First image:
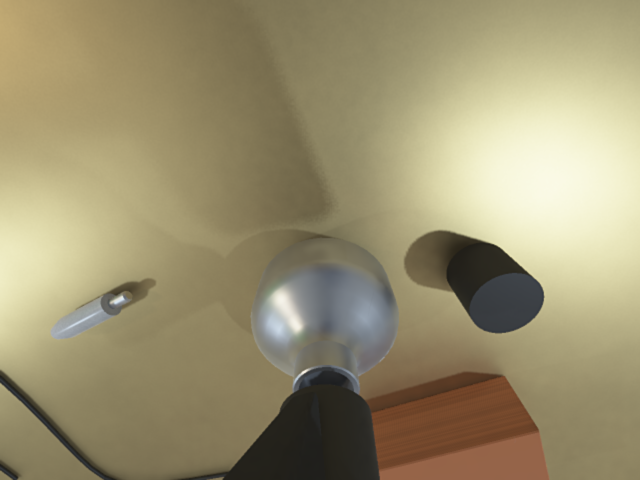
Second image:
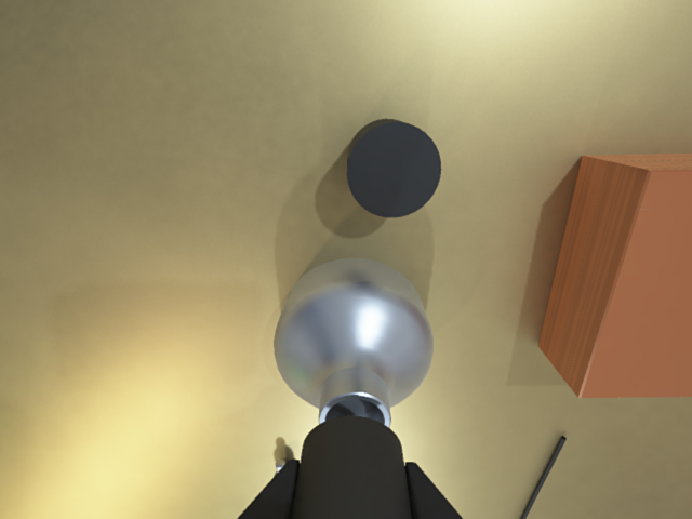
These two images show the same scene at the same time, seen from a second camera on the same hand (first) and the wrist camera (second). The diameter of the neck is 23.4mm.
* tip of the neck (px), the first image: (326, 391)
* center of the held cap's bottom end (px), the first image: (325, 417)
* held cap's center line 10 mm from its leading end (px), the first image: (324, 448)
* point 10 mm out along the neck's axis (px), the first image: (326, 417)
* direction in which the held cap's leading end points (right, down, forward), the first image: [0.02, -0.41, 0.91]
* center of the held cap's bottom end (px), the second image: (352, 451)
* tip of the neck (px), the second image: (354, 421)
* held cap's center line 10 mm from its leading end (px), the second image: (351, 485)
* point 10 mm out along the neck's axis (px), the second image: (355, 449)
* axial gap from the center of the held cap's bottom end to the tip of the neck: 10.7 mm
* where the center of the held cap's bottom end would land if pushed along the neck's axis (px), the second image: (351, 422)
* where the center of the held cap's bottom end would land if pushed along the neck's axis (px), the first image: (324, 389)
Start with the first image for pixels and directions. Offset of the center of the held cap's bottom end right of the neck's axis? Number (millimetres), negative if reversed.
-0.5
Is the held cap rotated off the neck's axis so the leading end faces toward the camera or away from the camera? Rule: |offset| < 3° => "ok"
ok
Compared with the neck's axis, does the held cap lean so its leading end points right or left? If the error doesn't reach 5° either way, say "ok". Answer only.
ok
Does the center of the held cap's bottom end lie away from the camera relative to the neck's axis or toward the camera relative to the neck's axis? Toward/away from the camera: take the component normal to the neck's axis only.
toward
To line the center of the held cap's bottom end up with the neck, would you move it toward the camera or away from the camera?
away
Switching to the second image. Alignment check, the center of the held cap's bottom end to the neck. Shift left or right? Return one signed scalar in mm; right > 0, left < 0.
+0.9
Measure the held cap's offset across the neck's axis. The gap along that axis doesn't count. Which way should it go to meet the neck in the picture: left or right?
Right
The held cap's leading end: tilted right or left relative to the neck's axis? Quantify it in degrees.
0.9° right
